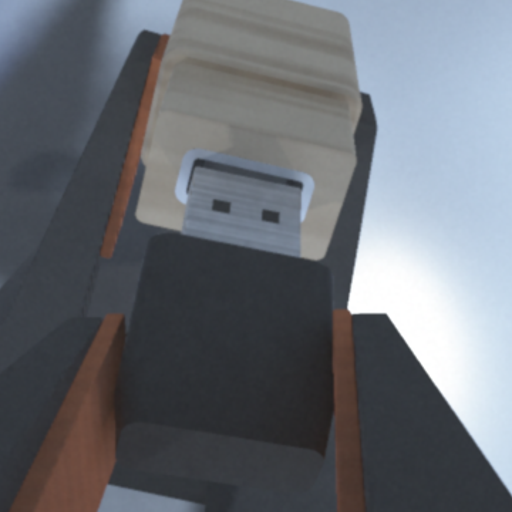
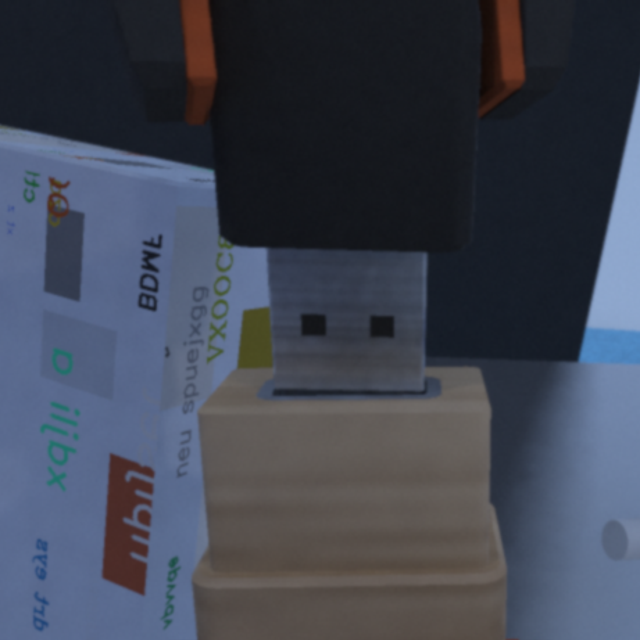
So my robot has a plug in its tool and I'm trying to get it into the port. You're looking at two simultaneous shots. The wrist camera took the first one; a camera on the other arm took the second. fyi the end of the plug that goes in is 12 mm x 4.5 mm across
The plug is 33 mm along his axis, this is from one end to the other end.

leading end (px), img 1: (244,191)
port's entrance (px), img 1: (244,188)
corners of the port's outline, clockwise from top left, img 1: (194,156), (304,182), (293,218), (184,194)
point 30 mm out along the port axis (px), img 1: (226,380)
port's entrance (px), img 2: (351,388)
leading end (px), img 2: (351,381)
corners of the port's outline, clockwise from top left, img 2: (279,381), (426,380), (427,395), (270,396)
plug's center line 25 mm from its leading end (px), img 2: (345,56)
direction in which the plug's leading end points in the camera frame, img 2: [-0.04, 0.90, 0.44]
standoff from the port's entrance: 0.6 mm
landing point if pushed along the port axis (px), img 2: (351,388)
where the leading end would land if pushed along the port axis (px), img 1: (244,188)
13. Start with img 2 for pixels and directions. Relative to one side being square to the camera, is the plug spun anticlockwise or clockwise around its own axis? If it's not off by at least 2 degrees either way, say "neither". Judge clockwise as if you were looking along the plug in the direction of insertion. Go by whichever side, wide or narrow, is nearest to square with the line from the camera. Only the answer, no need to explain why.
clockwise
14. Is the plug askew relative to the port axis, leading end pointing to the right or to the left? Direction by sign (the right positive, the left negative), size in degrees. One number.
-1
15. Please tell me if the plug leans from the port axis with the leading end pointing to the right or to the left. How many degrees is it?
left, 1 degree
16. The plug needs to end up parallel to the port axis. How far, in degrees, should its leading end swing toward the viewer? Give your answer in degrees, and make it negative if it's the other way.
10
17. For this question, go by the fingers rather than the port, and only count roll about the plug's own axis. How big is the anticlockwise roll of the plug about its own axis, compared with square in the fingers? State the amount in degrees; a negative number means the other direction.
-17
